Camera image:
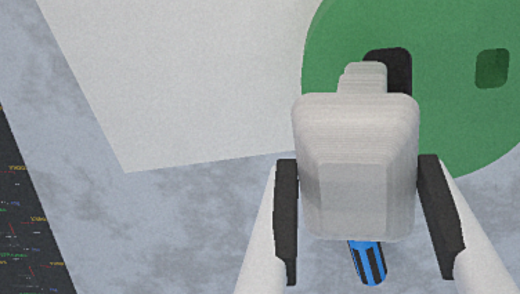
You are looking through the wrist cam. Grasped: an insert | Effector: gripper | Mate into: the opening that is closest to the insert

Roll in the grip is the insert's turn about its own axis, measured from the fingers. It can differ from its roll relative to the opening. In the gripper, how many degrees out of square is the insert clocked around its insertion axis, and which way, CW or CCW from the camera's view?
2.8° CCW
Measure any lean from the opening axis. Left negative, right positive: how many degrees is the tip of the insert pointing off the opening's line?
6.4°
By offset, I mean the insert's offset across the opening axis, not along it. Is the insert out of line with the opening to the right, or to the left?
left
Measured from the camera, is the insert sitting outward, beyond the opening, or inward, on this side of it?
Inward
